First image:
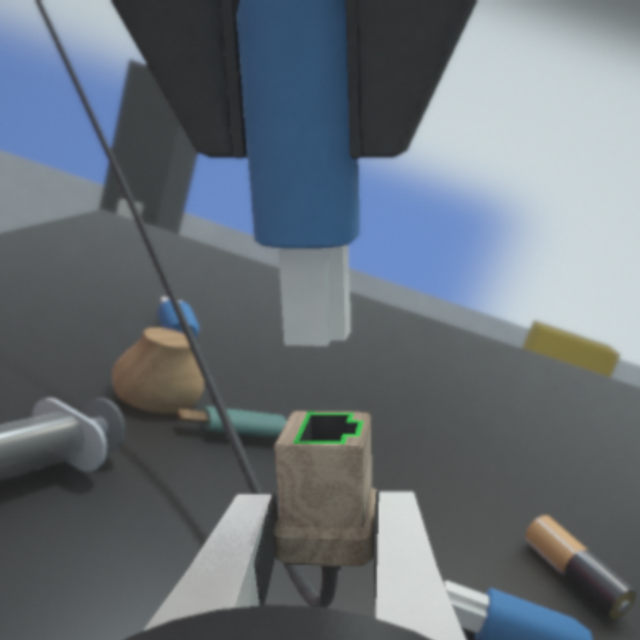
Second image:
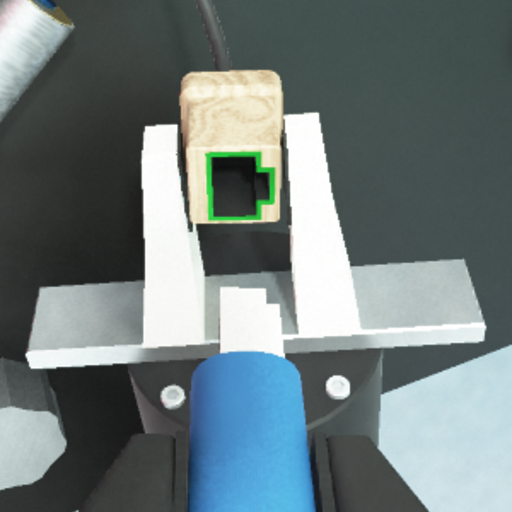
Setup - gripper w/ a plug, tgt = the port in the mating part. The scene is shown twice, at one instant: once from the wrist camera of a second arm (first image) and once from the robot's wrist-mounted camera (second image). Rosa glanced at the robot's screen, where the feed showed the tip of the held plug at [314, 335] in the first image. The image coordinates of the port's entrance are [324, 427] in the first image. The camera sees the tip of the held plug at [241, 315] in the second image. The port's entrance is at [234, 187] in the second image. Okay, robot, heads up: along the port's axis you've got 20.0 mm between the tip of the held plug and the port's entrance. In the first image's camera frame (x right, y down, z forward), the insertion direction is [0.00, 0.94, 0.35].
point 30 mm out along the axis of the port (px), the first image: [317, 262]
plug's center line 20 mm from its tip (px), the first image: [307, 206]
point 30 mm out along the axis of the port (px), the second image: [239, 318]
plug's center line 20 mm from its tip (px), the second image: [246, 425]
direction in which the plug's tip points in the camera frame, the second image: [0.01, -0.55, 0.84]
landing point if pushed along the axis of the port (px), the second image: [238, 230]
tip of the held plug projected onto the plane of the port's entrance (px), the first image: [319, 449]
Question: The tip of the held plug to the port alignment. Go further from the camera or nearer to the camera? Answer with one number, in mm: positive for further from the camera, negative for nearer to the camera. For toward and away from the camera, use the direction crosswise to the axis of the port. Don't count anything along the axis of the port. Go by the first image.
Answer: +9
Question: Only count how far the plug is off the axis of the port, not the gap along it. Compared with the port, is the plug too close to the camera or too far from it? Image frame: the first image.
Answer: Too close
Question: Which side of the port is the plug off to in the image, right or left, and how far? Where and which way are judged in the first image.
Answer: Left, 1 mm
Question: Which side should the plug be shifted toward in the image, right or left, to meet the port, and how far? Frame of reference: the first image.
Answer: Right, 1 mm
